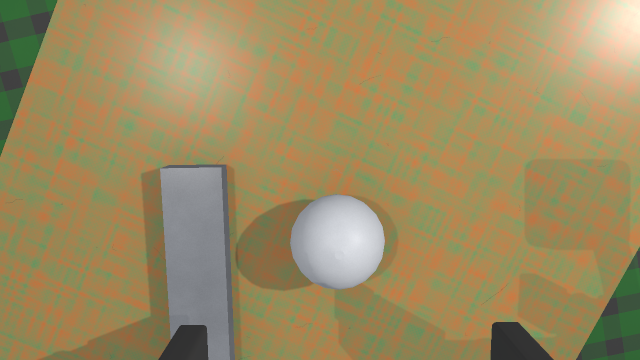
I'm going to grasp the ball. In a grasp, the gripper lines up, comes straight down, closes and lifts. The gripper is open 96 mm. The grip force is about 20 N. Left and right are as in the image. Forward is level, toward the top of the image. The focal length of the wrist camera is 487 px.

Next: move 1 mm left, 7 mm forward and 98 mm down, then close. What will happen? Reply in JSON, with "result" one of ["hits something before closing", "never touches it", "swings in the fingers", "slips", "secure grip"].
{"result": "never touches it"}

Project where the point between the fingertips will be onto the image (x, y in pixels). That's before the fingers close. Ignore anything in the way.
[336, 255]

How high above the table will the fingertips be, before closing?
68 mm

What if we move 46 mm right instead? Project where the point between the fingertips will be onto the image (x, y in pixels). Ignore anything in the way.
[484, 358]

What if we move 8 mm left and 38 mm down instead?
[323, 313]

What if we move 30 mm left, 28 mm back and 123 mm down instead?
[284, 299]

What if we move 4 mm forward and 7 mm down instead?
[348, 337]
